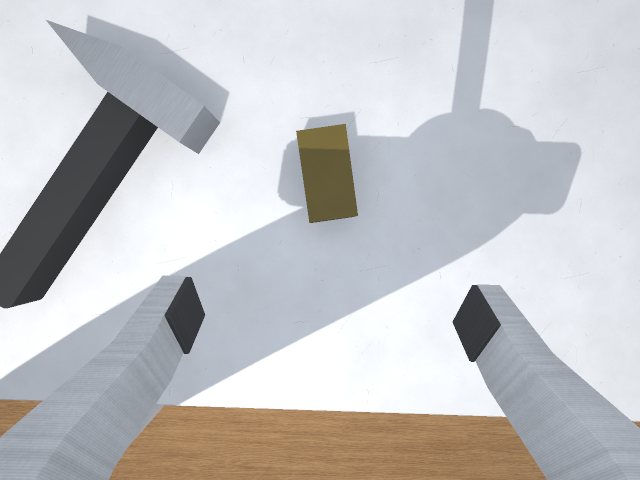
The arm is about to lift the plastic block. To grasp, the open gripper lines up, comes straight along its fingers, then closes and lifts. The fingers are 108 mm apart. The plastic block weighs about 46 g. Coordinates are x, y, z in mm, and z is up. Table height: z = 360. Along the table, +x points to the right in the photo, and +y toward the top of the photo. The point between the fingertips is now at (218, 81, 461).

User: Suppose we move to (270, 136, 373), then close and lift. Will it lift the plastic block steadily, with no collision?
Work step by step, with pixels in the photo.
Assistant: Open fingertips: (322, 189) and (470, 194)
Their height above the table: 13 mm
Way in: a finger hits the plastic block at (308, 218).
Answer: No.

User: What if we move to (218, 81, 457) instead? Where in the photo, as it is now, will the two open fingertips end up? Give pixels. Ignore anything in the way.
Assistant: (203, 293) and (453, 300)

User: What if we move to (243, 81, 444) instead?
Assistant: (266, 287) and (492, 293)

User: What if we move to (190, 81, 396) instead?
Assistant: (199, 271) and (365, 276)
